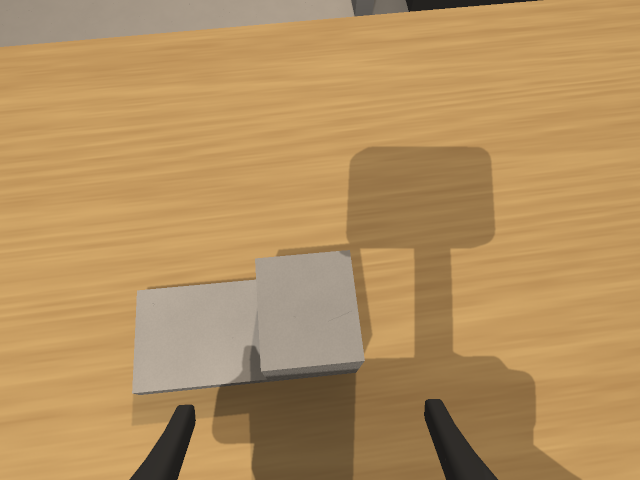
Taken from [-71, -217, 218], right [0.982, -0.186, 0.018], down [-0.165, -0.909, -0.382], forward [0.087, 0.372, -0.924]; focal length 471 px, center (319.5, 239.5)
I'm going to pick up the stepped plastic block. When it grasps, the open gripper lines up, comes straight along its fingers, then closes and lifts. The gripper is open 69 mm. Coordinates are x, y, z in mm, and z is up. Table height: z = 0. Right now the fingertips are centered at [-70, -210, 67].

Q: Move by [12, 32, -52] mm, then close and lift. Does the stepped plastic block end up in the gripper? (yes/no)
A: yes
